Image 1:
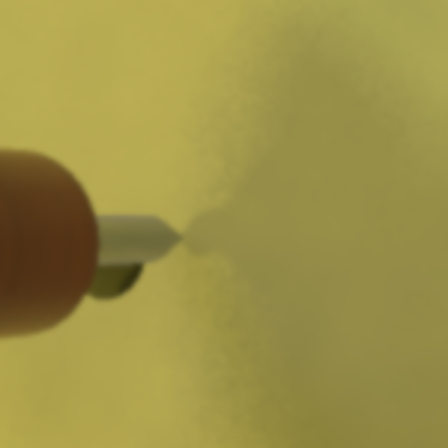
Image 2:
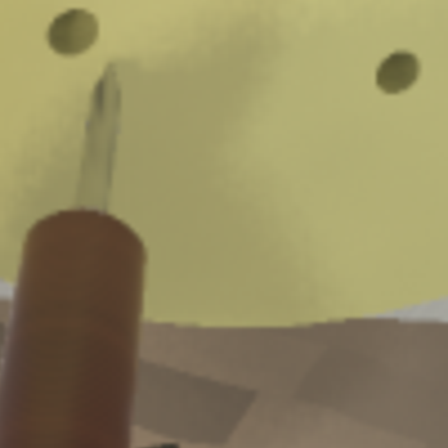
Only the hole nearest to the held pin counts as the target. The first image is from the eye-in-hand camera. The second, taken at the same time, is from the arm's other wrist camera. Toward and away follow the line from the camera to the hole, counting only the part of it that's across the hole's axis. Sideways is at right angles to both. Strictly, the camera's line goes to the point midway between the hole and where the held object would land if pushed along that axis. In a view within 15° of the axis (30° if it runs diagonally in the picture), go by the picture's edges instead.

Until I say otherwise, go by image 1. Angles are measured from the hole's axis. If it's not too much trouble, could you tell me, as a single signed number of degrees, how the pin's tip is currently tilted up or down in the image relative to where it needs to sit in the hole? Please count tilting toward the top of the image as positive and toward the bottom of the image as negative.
+17°
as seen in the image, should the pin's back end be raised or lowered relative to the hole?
it should be raised.
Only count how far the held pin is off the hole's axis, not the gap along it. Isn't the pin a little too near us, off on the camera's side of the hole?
Yes
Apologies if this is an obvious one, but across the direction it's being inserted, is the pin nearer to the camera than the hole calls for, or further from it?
nearer
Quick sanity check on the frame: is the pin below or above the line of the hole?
Above
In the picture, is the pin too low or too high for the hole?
It's too high in the picture.
